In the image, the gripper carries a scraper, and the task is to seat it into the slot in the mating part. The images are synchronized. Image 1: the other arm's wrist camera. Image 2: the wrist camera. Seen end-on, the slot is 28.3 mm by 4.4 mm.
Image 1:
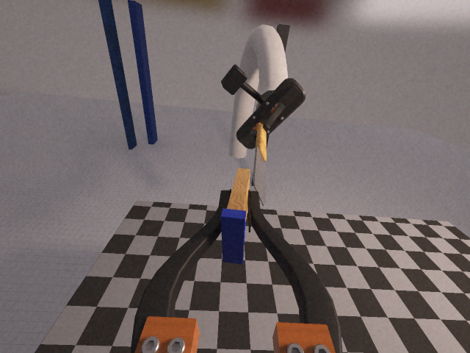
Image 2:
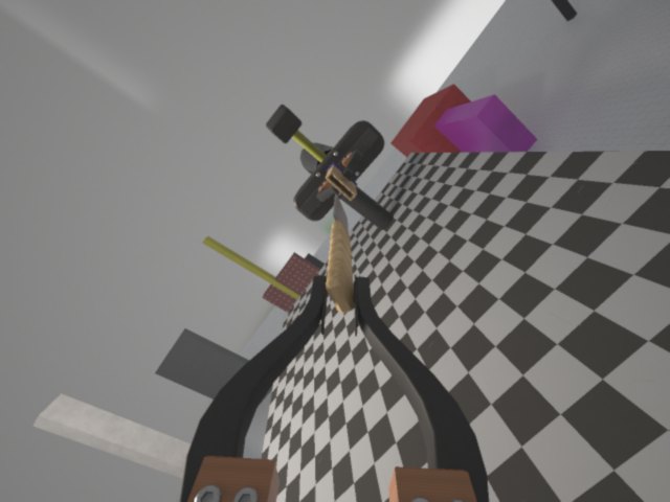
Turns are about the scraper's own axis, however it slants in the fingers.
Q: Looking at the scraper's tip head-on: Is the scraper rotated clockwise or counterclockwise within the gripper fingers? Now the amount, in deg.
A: 25.1 degrees clockwise

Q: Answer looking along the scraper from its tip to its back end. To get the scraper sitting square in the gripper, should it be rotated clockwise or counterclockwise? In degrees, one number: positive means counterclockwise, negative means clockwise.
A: 25.1

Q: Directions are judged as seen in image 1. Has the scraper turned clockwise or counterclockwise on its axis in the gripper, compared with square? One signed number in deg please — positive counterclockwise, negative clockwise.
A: -25.1
